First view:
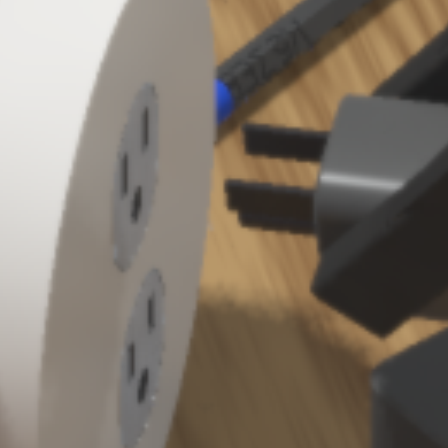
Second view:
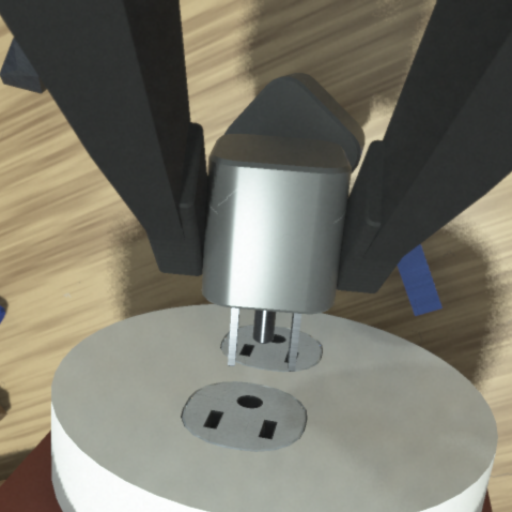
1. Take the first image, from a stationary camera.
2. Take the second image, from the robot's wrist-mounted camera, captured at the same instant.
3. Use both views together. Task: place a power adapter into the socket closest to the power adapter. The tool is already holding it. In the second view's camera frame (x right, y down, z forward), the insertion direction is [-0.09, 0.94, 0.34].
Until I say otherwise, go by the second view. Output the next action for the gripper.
Swing the power adapter's back end 2.4° further from the camera, pivoting on its leading end. Roll it 8.7° clockwise, as seen from its back end. Move the power adapter 2.4 mm to the left and 4.0 mm further from the camera. Then push it straight in.

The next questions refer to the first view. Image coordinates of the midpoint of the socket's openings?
(135, 177)

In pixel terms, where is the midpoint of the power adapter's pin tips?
(237, 188)

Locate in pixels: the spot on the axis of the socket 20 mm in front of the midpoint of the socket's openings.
(253, 196)

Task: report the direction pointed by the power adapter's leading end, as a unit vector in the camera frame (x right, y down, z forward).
[-0.94, -0.08, 0.34]

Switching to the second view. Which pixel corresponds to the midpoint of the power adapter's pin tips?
(262, 351)

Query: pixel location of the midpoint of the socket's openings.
(245, 413)

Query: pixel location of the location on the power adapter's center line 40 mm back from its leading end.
(278, 172)

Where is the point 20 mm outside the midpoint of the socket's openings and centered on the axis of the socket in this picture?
(253, 335)

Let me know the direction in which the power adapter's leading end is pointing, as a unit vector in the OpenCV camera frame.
[-0.07, 0.92, 0.38]

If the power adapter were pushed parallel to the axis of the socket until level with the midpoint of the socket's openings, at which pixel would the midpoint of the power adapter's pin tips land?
(254, 423)

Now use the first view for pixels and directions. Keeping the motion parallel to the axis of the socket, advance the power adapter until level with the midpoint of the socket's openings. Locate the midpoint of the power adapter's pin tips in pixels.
(130, 170)
